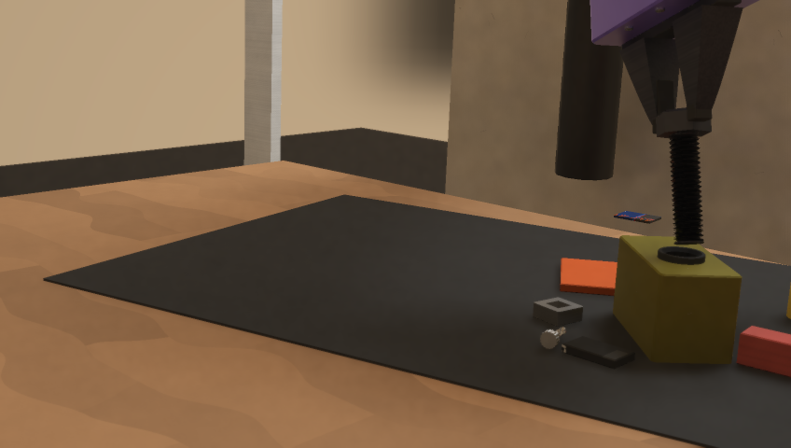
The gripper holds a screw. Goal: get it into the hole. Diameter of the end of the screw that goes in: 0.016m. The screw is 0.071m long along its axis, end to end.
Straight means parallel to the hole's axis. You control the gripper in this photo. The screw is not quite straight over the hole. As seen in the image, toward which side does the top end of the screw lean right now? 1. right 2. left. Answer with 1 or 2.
2
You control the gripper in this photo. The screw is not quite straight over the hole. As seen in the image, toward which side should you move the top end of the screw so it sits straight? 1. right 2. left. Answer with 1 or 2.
1
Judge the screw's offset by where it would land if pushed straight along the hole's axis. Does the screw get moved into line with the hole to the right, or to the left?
left
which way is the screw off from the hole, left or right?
right
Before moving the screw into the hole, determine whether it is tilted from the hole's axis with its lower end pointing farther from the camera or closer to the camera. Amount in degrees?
16.7 degrees closer
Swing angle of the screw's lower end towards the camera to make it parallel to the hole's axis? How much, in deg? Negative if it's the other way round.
-16.7
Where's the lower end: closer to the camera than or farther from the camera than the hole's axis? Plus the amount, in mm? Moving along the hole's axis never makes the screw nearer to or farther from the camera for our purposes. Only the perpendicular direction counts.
Unclear from this view: somewhere between 1 mm closer and 9 mm farther. I'd look again from closer, or from another side.
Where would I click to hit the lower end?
[688, 243]
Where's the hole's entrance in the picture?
[681, 251]
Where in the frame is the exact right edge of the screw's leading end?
[703, 243]
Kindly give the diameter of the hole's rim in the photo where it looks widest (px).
33
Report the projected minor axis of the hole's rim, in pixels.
7
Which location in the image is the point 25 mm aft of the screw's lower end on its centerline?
[686, 196]
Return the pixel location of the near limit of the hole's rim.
[681, 255]
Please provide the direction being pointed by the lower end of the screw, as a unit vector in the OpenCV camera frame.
[0.02, 1.00, -0.09]
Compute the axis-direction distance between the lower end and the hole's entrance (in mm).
4
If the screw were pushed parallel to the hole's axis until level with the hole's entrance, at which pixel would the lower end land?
[688, 252]
